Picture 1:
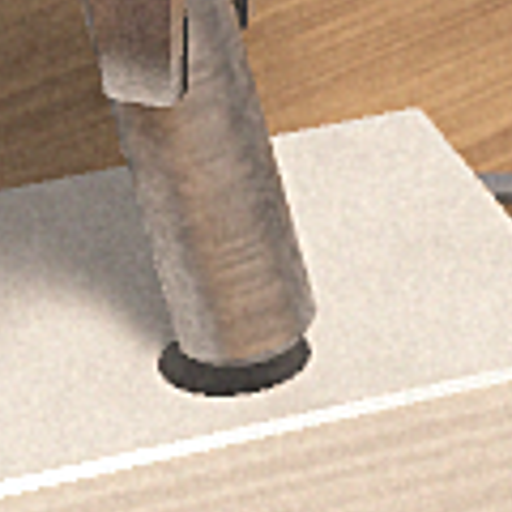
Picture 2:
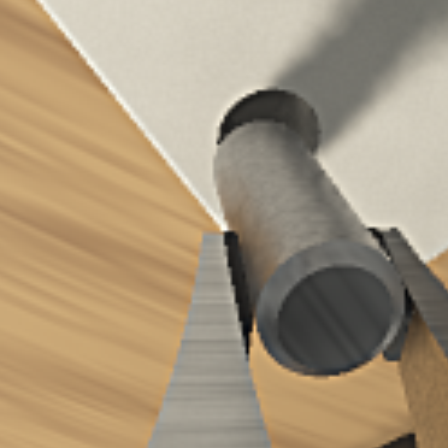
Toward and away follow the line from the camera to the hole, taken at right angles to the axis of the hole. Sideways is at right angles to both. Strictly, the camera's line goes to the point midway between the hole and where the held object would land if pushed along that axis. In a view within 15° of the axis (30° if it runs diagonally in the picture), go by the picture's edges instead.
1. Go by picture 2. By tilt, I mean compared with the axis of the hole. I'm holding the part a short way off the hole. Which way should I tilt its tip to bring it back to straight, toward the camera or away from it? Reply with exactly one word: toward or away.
toward
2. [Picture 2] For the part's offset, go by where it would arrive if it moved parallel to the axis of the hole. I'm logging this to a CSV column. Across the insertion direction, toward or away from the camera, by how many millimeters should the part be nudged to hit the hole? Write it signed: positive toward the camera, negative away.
3
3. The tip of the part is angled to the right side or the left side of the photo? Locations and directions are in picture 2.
It is angled to the left side.
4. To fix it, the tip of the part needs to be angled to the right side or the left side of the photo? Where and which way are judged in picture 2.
It needs to be angled to the right side.
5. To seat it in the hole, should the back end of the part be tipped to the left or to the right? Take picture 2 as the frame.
left
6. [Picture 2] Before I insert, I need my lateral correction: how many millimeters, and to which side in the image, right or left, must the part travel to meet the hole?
3 mm, right
